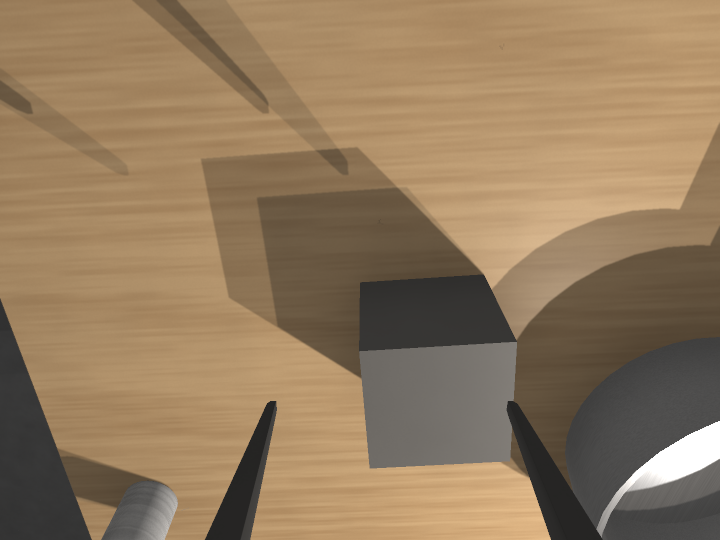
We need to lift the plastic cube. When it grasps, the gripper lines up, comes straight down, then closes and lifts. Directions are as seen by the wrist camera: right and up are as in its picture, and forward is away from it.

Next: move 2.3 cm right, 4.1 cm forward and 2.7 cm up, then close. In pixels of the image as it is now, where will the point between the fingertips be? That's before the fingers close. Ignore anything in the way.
(439, 316)

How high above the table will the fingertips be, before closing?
3.5 cm

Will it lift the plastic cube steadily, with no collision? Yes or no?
Yes
